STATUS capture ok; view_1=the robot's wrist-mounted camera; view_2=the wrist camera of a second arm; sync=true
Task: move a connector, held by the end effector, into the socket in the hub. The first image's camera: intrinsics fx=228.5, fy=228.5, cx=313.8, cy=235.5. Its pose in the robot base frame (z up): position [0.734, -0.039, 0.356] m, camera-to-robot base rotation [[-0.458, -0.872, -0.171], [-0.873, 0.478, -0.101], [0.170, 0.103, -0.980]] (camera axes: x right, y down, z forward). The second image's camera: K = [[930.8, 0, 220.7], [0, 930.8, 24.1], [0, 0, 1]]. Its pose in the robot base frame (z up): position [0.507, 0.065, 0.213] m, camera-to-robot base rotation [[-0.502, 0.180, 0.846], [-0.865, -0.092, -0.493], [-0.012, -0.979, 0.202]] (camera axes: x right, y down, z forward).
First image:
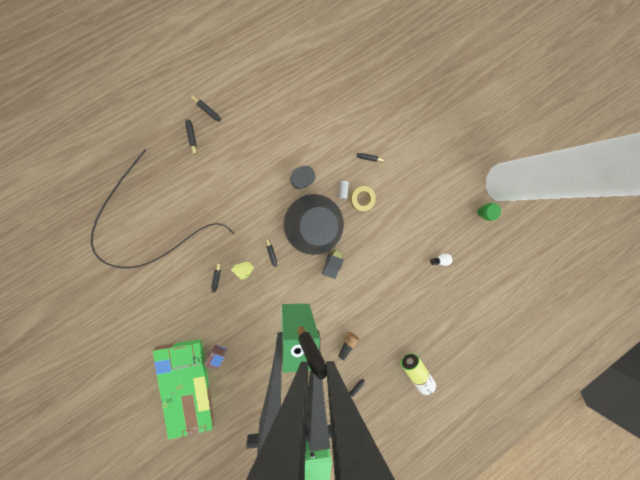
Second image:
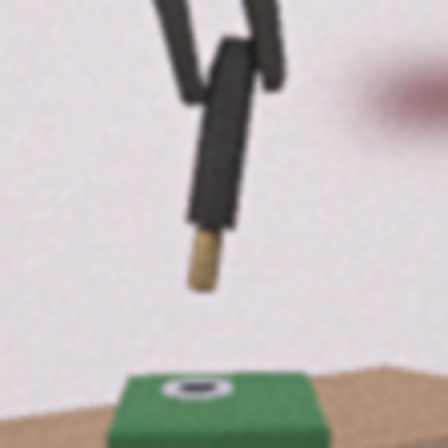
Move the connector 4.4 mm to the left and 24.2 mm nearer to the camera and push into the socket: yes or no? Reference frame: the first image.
No. That move goes the wrong way. Tilt the connector's back end 9° to the left, pivoting on its tip. Move the connector 4.4 mm to the left and 24.2 mm further from the camera. Then guide it straight in.
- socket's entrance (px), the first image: (297, 350)
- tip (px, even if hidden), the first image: (300, 329)
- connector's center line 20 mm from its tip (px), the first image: (308, 346)
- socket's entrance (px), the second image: (197, 387)
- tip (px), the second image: (201, 291)
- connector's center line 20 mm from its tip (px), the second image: (217, 175)
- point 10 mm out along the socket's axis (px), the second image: (196, 316)
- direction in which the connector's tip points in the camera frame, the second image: [-0.14, 0.98, -0.14]
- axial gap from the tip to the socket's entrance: 9.7 mm
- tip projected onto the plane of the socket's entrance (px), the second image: (202, 349)
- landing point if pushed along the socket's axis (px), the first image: (299, 321)
